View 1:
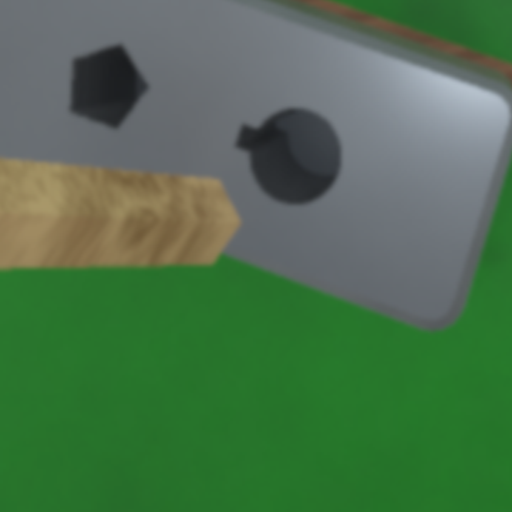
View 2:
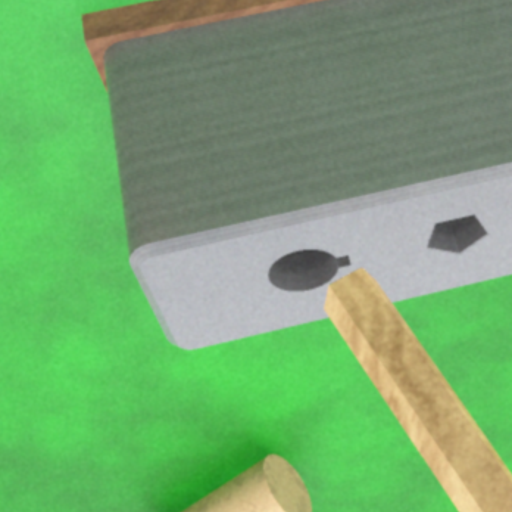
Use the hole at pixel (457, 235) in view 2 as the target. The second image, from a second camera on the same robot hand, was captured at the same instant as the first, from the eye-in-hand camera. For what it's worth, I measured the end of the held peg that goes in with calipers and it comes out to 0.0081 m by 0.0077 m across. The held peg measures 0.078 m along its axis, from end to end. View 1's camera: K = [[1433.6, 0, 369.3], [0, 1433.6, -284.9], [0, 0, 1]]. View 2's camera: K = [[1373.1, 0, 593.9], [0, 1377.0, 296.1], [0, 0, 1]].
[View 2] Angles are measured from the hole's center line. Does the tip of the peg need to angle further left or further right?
Further right
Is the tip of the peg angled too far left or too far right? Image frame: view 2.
Too far left
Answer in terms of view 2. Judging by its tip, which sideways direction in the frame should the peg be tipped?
Right
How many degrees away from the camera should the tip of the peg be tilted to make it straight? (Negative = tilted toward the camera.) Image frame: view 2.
3°
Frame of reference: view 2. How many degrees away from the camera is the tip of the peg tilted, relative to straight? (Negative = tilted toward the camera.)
-3°
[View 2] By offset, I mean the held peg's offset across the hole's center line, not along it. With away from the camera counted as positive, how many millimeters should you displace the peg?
8.3 mm
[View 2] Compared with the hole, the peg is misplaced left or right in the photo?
Left
